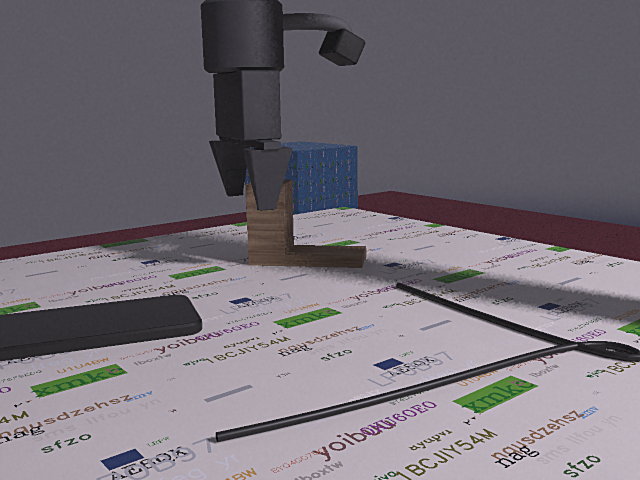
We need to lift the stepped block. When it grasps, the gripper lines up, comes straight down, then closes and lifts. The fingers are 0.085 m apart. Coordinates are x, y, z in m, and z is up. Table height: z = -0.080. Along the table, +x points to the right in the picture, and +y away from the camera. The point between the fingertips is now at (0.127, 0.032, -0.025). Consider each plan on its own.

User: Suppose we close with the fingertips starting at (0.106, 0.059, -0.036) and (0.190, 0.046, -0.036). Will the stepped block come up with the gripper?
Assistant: Yes.

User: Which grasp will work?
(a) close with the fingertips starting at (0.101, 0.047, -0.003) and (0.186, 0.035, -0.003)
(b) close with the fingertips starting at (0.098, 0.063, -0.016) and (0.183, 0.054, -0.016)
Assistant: (b)

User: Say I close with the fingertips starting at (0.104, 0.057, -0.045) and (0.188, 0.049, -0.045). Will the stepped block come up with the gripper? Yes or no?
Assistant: Yes

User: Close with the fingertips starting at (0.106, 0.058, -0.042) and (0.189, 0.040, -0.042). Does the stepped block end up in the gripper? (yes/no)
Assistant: yes

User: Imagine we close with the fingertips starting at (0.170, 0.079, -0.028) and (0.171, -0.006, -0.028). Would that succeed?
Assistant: No.

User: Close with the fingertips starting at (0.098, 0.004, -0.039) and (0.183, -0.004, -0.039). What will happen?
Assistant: The fingers miss it, and close on air.

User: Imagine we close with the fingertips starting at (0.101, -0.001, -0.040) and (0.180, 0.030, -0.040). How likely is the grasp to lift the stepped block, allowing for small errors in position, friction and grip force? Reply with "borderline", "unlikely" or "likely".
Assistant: borderline

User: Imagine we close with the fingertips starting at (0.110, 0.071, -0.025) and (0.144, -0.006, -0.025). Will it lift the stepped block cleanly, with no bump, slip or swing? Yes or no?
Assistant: No

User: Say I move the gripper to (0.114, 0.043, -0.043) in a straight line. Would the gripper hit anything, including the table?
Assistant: No.

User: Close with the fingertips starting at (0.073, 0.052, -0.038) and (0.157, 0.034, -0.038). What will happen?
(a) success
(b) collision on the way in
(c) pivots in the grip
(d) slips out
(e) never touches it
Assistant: b
